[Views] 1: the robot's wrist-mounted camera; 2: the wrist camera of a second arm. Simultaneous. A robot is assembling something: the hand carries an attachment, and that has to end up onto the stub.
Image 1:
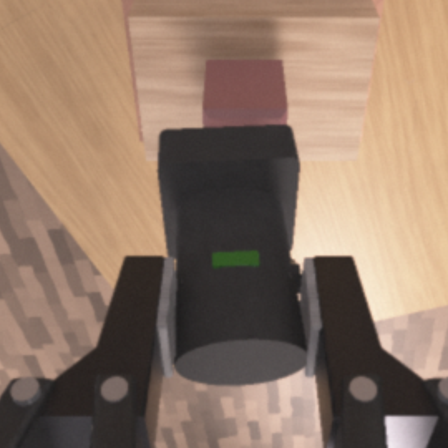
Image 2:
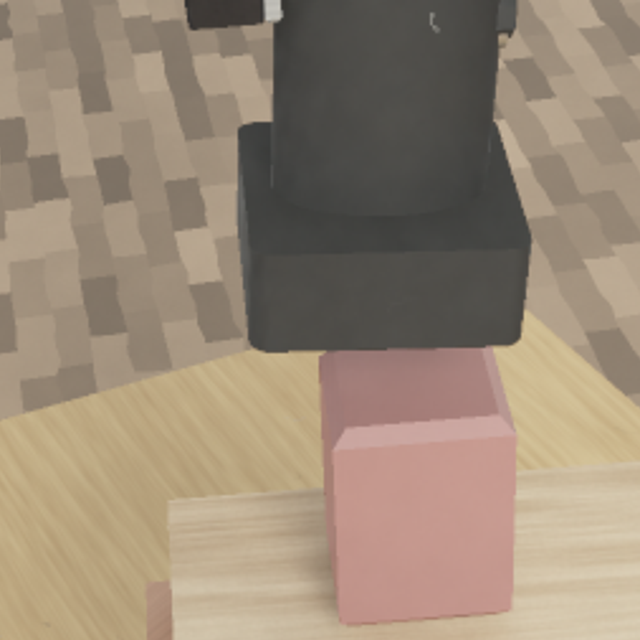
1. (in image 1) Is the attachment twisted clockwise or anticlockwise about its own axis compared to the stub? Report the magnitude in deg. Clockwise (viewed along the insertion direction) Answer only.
0°
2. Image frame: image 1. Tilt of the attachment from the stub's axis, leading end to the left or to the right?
left
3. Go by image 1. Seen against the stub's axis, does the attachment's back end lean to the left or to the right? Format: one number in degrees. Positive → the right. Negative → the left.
4
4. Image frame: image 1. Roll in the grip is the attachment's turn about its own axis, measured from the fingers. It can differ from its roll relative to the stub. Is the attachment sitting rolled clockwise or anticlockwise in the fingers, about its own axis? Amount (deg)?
0°
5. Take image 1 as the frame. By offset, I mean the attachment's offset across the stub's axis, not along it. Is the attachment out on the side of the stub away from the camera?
No
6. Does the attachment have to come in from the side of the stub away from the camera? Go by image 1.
No
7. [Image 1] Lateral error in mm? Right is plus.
-5.0 mm
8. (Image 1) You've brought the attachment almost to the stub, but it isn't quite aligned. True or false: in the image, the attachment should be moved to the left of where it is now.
False
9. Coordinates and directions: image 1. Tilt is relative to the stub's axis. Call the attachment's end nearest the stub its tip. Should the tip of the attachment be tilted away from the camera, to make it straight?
Yes
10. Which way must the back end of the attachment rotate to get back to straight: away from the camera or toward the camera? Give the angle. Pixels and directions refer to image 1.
Toward the camera, 2°
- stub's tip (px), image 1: (244, 147)
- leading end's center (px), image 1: (226, 176)
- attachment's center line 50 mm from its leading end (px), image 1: (239, 332)
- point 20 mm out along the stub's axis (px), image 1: (245, 192)
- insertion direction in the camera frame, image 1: [0.00, -0.65, 0.76]
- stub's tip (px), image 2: (414, 381)
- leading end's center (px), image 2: (373, 279)
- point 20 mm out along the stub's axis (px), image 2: (412, 245)
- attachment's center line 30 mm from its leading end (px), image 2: (386, 59)
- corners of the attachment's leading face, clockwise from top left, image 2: (236, 217), (486, 211), (524, 347), (249, 354)
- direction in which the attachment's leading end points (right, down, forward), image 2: [0.00, 0.73, 0.68]
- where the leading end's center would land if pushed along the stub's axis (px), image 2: (376, 379)
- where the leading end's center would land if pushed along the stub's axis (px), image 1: (227, 144)
